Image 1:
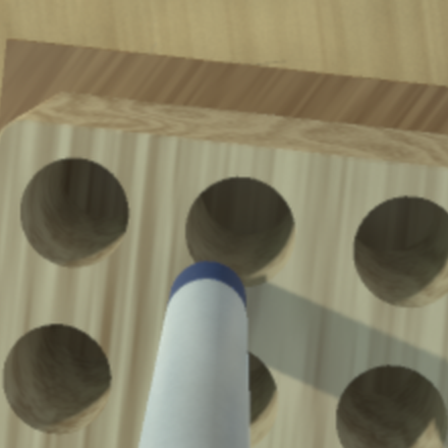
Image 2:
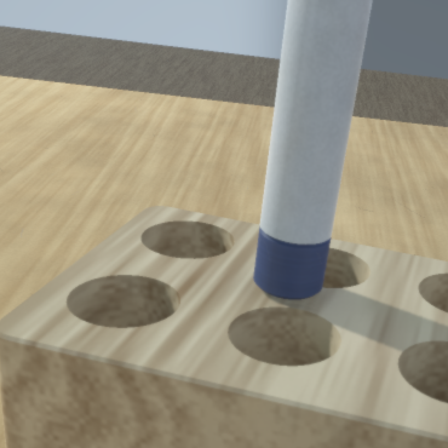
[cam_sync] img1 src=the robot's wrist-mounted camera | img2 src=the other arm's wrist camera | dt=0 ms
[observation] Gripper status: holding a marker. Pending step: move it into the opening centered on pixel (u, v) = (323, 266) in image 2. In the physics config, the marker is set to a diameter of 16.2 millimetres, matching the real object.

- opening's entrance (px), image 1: [240, 232]
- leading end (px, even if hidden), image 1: [208, 298]
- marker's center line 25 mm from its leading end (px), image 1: [204, 338]
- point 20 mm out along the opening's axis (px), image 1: [236, 258]
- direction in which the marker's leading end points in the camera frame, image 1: [0.01, 0.02, 1.00]
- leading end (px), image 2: [287, 284]
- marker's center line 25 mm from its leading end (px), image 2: [302, 183]
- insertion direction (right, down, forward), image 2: [-0.12, 0.88, 0.46]
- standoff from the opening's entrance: 0.5 mm
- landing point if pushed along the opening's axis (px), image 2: [287, 286]
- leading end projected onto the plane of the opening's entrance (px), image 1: [208, 297]
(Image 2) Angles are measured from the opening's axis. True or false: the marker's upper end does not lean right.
false
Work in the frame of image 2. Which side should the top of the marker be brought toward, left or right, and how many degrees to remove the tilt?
Left, 2°
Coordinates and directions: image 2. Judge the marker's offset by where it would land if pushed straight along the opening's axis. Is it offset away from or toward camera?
Toward
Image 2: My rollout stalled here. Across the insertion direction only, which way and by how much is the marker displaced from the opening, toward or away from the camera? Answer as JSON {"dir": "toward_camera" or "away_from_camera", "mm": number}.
{"dir": "toward_camera", "mm": 13.2}
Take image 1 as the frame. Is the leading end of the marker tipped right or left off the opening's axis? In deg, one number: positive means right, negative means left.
-2
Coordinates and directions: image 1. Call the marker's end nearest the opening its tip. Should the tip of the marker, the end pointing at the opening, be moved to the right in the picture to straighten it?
Yes
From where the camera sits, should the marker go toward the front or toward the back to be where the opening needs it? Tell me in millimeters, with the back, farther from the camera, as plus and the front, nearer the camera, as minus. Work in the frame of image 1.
-15.0 mm
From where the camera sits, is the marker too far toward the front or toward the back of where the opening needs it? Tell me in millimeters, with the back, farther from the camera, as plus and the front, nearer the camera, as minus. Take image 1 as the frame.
+15.0 mm
